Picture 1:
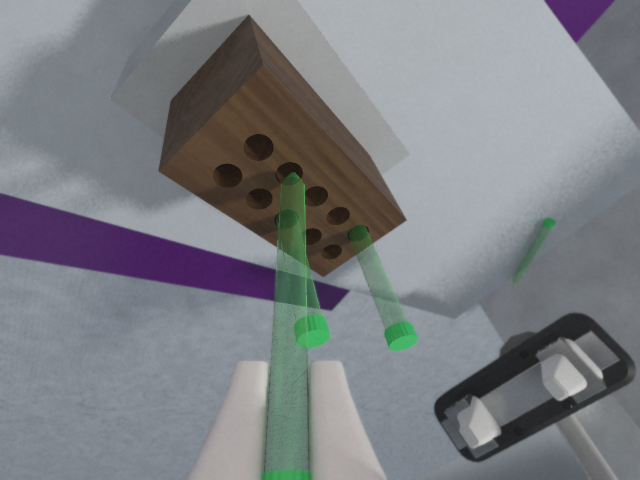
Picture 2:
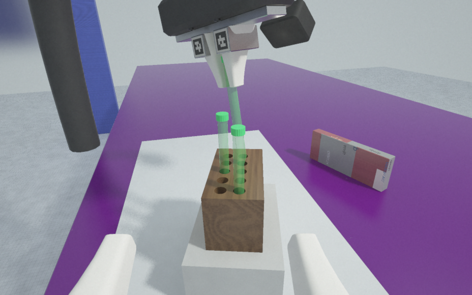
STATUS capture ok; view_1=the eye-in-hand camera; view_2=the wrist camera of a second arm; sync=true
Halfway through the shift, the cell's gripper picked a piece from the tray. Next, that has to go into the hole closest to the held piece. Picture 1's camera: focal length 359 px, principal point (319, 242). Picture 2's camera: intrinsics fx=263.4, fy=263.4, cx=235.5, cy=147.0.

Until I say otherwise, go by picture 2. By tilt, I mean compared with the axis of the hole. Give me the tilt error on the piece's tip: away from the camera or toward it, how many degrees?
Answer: Toward the camera, 6°
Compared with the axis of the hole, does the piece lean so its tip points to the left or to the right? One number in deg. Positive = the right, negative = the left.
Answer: 7
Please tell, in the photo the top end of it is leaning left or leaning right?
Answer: left
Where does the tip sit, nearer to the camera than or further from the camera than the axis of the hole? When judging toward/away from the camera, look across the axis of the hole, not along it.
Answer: nearer
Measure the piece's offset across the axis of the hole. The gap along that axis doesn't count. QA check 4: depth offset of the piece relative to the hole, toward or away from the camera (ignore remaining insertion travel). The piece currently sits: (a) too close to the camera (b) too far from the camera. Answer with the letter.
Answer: a
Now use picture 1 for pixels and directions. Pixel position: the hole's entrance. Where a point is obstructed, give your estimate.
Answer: (289, 174)
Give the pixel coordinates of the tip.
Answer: (293, 174)
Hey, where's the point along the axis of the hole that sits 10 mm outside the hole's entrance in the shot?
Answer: (293, 190)
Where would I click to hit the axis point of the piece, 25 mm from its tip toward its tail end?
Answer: (292, 221)
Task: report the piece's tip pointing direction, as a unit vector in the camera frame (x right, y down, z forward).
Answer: [-0.04, -0.72, 0.70]
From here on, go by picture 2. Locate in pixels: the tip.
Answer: (243, 163)
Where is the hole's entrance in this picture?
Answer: (242, 163)
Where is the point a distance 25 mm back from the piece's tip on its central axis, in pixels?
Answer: (239, 138)
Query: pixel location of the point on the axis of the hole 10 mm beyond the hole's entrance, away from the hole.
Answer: (242, 154)
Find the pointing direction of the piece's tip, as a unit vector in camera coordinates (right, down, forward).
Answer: [0.15, 0.94, 0.32]
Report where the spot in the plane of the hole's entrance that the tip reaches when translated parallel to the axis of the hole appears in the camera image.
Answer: (243, 163)
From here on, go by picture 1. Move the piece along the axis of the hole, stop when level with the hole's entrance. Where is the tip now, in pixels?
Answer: (293, 173)
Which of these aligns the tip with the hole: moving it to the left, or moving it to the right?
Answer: left
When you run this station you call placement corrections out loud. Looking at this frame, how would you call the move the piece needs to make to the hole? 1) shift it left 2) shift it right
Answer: 1
